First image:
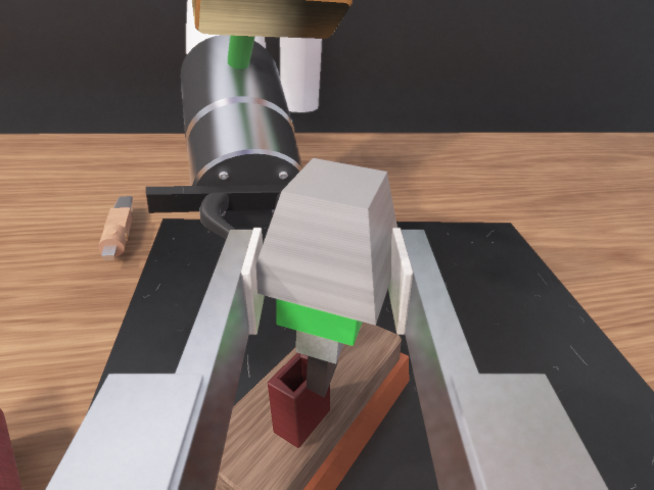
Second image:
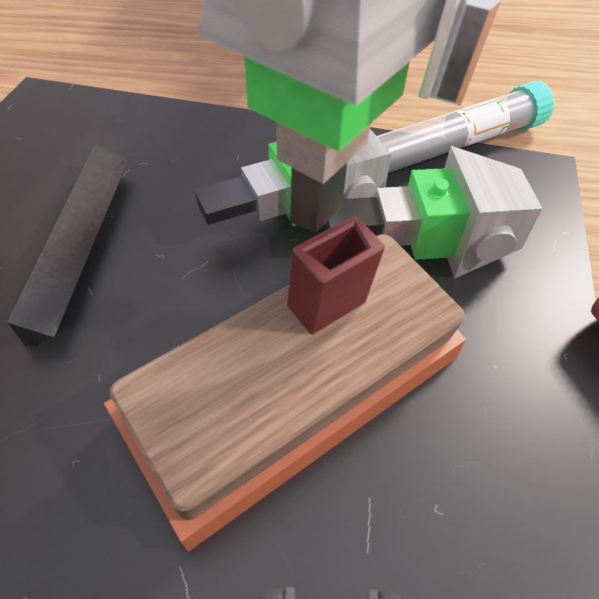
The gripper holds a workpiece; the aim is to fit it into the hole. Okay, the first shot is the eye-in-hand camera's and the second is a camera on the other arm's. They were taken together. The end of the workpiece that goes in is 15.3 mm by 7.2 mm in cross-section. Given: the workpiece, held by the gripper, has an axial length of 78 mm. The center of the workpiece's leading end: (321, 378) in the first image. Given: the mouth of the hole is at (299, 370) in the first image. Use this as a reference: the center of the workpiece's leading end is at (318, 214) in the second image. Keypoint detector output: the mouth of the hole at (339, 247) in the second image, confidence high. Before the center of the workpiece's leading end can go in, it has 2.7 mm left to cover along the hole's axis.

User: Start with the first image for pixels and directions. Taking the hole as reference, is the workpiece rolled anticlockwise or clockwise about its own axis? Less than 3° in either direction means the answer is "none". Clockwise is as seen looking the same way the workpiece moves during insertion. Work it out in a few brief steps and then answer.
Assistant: Across its leading end, its midline runs from (312, 375) to (330, 381)
Matched to the hole, that would run from (313, 373) to (329, 383)
So it's rolled about 17° anticlockwise
So: anticlockwise
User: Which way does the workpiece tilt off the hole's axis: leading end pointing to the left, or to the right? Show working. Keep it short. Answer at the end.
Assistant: Leading end at (321, 378)
50 mm back along its center line: (330, 266)
If it were straight, that would be at (318, 261)
The difference has a component of 11.8 px to the right
At about 3.38 px/mm, that's 11.8 / 3.38 = 3.5 mm
Its tail end leans asin(3.5 / 50) = 4° that way, so its leading end points to the left
So: left
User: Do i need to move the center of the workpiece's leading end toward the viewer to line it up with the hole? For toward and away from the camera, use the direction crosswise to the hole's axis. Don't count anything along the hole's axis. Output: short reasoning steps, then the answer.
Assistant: The first image: leading end at (321, 378), hole at (299, 370)
The second image: leading end at (318, 214), hole at (339, 247)
Let g be the gap along the axis, d the offset away from the first image's camera, and s the offset to the right in the first image
s ≈ 8.0 mm
In the first image it looks -3.4 mm out along the axis: 0.68 g + 0.73 d - 0.03 s = -3.4
In the second image it looks 7.4 mm out along the axis: 0.63 g - 0.78 d + 0.04 s = 7.4
Solving: g = 2.7 mm, d = -6.9 mm
So: no
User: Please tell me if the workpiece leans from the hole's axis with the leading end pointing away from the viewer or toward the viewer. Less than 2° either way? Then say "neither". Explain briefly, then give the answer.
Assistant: If it were straight, the workpiece would be seen about 42° from end-on
It's seen about 39° from end-on
Its tail end leans 42 - 39 = 3° toward the viewer, so its leading end points away from the viewer
So: away
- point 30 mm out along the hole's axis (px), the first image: (295, 307)
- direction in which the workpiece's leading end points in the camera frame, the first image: [-0.06, 0.83, 0.56]
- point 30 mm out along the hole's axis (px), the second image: (359, 161)
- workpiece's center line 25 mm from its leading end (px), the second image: (324, 135)
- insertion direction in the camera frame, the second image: [-0.08, 0.53, 0.84]
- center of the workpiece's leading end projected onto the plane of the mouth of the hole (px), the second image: (317, 220)
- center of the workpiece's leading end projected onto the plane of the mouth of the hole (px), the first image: (321, 383)
